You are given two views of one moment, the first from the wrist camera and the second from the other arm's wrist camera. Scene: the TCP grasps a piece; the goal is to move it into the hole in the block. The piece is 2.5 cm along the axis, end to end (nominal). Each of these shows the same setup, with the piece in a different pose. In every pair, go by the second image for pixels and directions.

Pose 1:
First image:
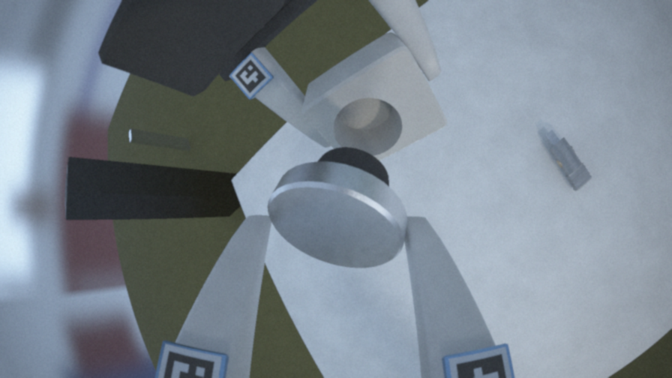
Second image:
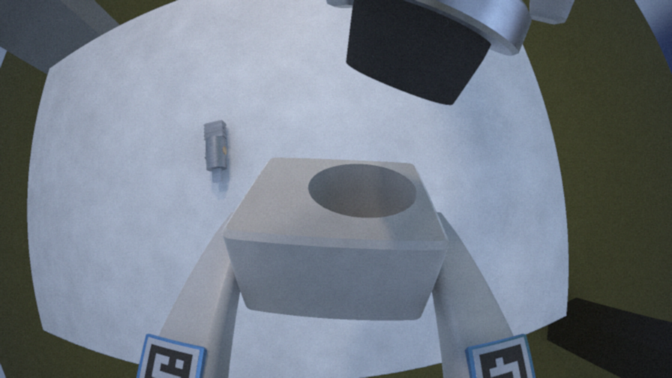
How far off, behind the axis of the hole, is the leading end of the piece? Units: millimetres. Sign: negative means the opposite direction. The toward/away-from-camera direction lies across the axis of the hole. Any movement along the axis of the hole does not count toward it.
-3.3
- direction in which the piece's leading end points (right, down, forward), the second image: [-0.27, 0.77, 0.58]
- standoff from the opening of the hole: 30.4 mm

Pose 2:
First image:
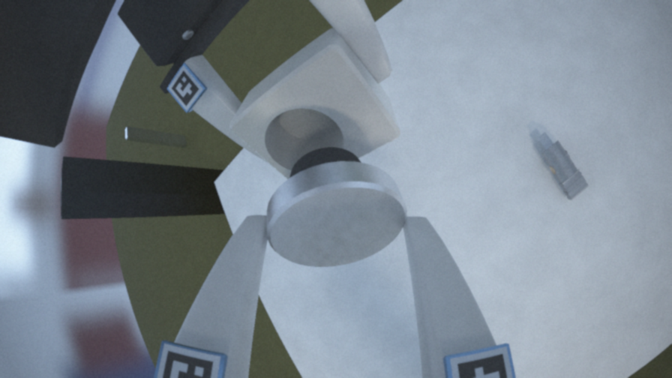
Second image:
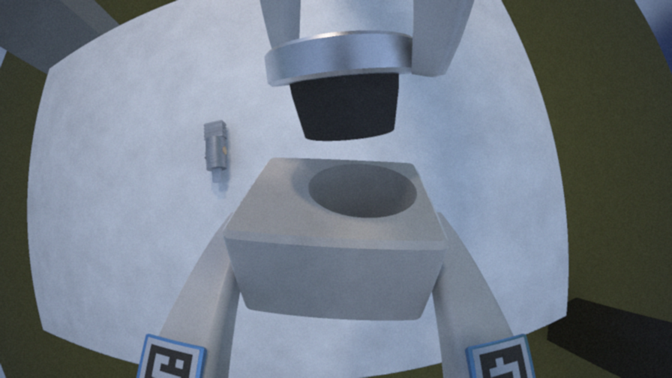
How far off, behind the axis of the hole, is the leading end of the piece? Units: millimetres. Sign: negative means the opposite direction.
9.2
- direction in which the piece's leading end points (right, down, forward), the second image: [0.11, 0.92, 0.37]
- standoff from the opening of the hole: 13.0 mm

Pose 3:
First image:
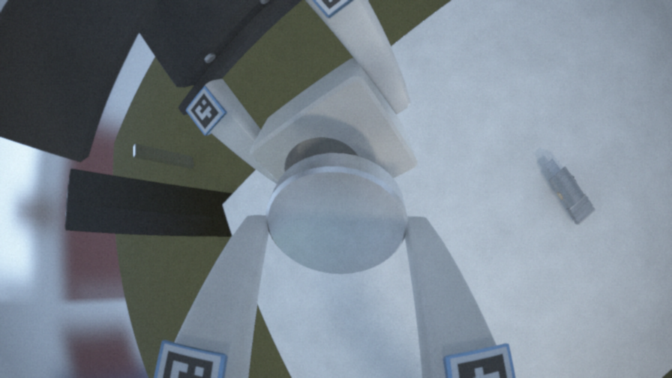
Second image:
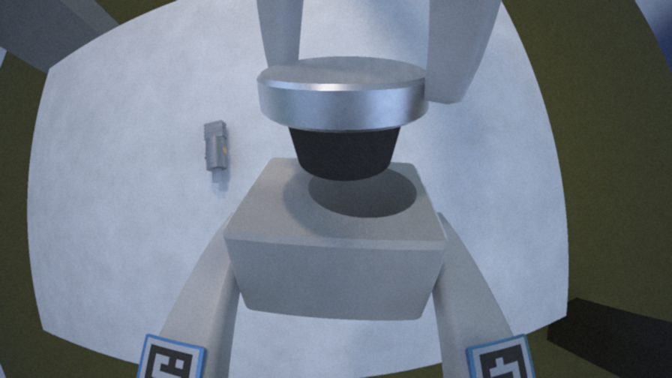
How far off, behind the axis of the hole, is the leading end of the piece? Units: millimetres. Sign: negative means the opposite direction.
4.0
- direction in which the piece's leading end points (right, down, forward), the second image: [0.02, 0.82, 0.58]
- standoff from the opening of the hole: 7.3 mm
